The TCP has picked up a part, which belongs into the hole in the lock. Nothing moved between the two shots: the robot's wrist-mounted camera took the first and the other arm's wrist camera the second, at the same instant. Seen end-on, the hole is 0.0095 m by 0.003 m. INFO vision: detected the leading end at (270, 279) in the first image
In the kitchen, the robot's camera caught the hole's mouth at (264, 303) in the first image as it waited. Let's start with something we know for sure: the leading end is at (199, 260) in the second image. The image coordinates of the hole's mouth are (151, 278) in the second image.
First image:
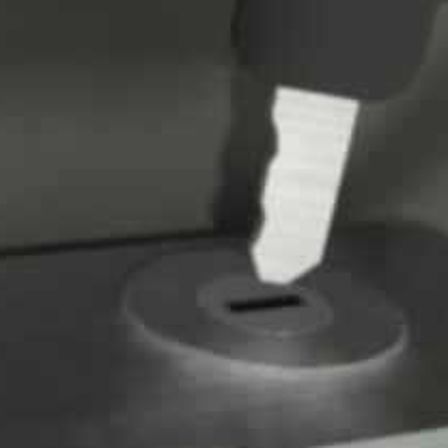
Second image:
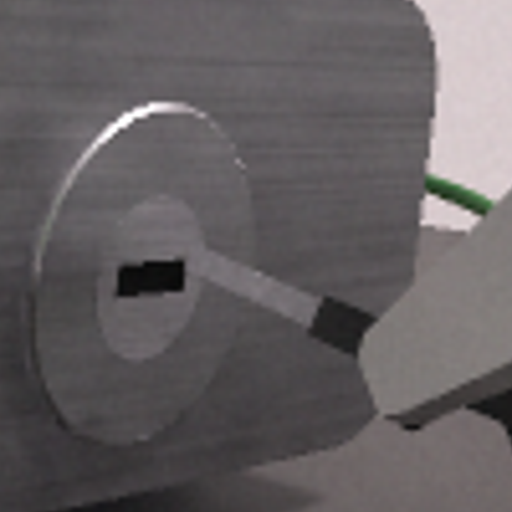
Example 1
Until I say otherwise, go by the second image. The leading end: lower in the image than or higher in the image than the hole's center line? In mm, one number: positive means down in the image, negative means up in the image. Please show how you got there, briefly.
Leading end at (199, 260), hole at (151, 278)
Gap along the axis ≈ 4.1 mm
Pushed straight in, it lands at (163, 251)
Its miss has a component of 28.5 px up in the image
Scale that way ≈ 11.39 px/mm
Offset = 28.5 / 11.39 = 2.5 mm
=> -2.5
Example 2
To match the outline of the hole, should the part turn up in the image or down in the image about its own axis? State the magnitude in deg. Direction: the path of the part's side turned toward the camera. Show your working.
Across its leading end, its midline runs from (194, 272) to (205, 248)
Matched to the hole, that would run from (197, 272) to (202, 247)
So it's rolled about 18° up in the image
=> Down, 18°
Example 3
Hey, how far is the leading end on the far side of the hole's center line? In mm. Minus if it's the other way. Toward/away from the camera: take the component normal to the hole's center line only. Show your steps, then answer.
The second image: leading end at (199, 260), hole at (151, 278)
The first image: leading end at (270, 279), hole at (264, 303)
Let g be the gap along the axis, d the offset away from the second image's camera, and s the offset downward in the second image
s ≈ -2.5 mm
In the second image it looks 3.7 mm out along the axis: 0.79 g + 0.61 d + 0.01 s = 3.7
In the first image it looks 0.3 mm across the axis (right is positive): -0.93 d - 0.38 s = 0.3
Solving: g = 4.2 mm, d = 0.7 mm
=> 0.7
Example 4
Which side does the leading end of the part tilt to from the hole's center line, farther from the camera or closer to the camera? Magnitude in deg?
Farther, 9°
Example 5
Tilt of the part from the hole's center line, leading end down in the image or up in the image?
Up
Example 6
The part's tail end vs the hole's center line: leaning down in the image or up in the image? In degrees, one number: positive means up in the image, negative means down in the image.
-8
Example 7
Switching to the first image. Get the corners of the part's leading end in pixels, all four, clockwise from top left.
(256, 274), (280, 278), (285, 283), (261, 280)
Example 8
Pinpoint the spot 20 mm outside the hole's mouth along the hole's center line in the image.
(289, 130)
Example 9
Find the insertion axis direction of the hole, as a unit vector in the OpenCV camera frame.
[-0.06, 0.92, 0.38]
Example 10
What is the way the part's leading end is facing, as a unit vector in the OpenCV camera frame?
[-0.18, 0.96, 0.22]
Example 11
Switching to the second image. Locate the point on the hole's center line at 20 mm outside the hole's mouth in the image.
(339, 324)
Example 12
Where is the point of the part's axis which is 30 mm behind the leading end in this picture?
(453, 374)
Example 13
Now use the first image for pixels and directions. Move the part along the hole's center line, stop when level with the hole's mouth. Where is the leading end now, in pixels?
(265, 313)
